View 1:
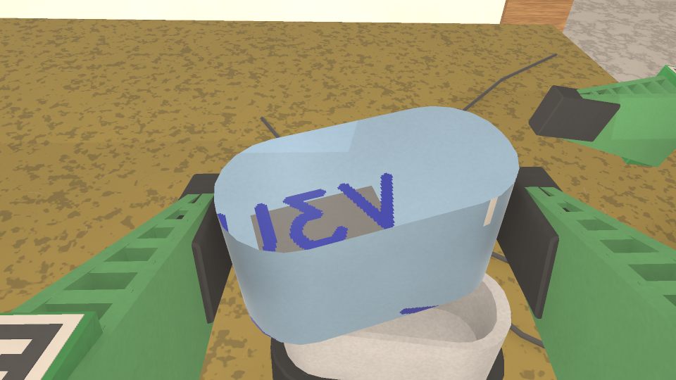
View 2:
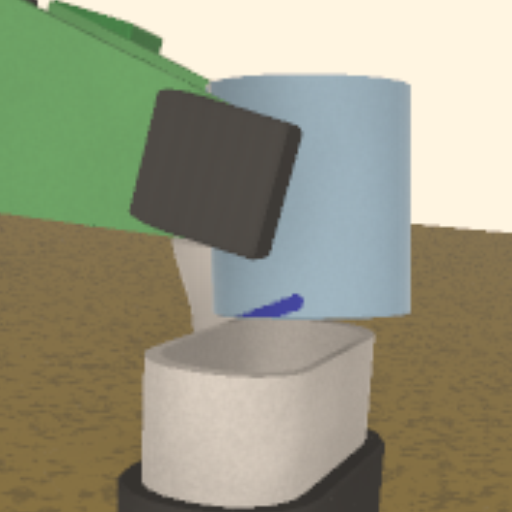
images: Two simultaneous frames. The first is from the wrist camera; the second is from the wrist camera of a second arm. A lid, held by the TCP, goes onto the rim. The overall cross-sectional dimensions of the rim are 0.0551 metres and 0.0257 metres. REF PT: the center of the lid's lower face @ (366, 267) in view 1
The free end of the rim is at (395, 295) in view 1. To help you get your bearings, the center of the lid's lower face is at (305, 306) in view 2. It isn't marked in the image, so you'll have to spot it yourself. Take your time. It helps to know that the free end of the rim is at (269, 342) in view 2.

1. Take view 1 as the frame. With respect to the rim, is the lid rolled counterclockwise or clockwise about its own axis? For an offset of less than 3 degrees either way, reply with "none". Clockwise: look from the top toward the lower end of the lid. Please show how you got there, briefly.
Across its lower end, its midline runs from (244, 301) to (477, 236)
Matched to the rim, that would run from (246, 259) to (492, 275)
So it's rolled about 23° counterclockwise
Answer: Counterclockwise

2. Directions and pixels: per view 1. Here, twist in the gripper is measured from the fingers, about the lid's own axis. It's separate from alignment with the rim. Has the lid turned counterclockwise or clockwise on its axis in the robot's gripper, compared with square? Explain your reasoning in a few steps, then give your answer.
Across its lower end, its midline runs from (244, 301) to (477, 236)
Square in the fingers, that would run from (244, 269) to (490, 265)
So it's rolled about 17° counterclockwise
Answer: Counterclockwise

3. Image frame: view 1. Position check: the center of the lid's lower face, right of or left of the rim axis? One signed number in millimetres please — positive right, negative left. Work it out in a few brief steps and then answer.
Lower end at (366, 267), rim at (395, 295)
Gap along the axis ≈ 5.2 mm
Pushed straight on, it lands at (364, 281)
Its miss has a component of 32.5 px left
Scale that way ≈ 4.09 px/mm
Offset = 32.5 / 4.09 = 7.9 mm
Answer: -7.9

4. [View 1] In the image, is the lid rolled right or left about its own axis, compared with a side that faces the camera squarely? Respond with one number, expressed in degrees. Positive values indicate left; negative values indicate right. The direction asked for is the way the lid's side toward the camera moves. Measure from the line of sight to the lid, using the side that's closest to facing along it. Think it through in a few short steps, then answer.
Across its lower end, its midline runs from (244, 301) to (477, 236)
Square to the camera, that would run from (245, 263) to (491, 271)
So it's rolled about 21° right
Answer: -21

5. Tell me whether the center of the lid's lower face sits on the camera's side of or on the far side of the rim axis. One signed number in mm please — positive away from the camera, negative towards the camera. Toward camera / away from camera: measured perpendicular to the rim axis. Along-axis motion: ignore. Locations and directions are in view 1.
2.5

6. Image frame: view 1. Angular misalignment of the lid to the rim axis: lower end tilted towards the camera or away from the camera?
Away

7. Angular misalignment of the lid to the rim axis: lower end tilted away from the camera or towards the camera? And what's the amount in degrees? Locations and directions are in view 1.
Away, 7 degrees

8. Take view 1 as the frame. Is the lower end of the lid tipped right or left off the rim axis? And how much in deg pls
Right, 3 degrees

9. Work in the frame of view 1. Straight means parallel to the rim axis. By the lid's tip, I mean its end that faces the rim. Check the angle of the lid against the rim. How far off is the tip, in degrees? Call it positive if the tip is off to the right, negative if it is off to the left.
+3°

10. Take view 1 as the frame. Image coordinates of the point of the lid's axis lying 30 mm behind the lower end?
(368, 179)

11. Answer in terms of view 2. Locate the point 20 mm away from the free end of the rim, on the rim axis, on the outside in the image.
(276, 216)

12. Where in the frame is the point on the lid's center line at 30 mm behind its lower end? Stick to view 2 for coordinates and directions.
(302, 118)

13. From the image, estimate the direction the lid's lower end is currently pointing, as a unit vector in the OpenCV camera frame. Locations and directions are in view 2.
[0.00, 0.98, 0.20]

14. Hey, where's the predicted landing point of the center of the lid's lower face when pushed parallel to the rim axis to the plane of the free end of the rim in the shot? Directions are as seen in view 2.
(303, 337)

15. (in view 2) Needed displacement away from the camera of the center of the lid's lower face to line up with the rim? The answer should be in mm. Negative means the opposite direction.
-6.1

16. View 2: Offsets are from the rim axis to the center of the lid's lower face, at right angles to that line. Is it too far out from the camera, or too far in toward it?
Too far out from the camera, 6.1 mm.
